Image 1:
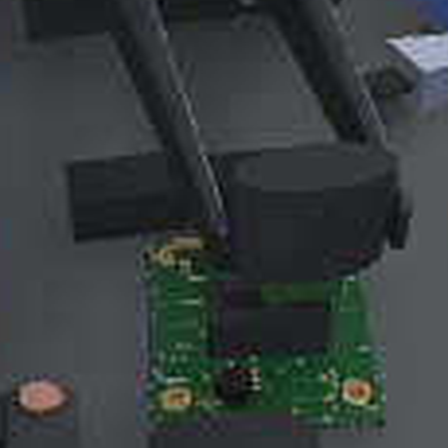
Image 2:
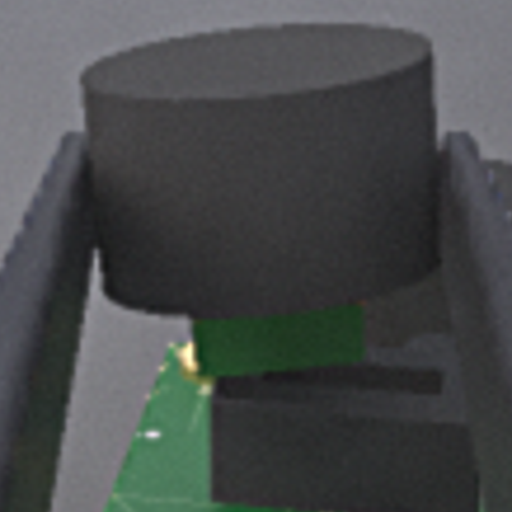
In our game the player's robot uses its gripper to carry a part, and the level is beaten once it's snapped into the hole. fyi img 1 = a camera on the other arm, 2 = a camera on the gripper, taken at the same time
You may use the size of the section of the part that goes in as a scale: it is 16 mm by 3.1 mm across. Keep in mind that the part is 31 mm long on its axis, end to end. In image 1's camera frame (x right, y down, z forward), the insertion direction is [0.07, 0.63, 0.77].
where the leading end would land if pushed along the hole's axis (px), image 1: [300, 298]
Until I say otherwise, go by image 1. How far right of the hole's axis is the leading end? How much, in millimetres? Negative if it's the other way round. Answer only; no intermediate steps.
7
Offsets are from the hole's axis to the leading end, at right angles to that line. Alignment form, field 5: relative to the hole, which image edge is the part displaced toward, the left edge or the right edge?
Right edge
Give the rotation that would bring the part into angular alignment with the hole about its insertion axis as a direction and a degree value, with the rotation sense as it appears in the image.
clockwise 13.3 deg
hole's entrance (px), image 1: [267, 299]
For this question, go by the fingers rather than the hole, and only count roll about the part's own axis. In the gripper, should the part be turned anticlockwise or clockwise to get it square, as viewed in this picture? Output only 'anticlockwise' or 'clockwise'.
clockwise
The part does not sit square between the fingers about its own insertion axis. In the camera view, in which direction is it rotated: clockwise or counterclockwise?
Counterclockwise
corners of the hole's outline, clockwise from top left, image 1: [222, 292], [309, 289], [312, 305], [223, 308]
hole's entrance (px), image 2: [349, 375]
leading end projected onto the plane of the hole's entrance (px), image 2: [279, 368]
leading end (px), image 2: [279, 361]
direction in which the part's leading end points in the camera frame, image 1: [0.02, 0.70, 0.71]
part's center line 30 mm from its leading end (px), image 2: [258, 70]
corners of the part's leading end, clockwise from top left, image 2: [197, 360], [357, 343], [361, 361], [199, 379]
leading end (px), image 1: [301, 295]
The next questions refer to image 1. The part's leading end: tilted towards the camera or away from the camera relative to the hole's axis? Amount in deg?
towards, 5.4°
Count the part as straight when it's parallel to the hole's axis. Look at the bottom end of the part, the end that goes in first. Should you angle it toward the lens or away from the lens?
away
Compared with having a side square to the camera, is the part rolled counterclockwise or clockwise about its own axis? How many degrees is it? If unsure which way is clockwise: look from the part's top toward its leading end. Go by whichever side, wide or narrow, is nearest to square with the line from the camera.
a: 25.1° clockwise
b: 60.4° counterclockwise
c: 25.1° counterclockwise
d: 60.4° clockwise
c
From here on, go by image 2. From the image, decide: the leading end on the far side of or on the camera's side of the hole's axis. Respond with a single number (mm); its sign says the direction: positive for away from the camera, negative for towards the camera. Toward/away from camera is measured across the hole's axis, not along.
1
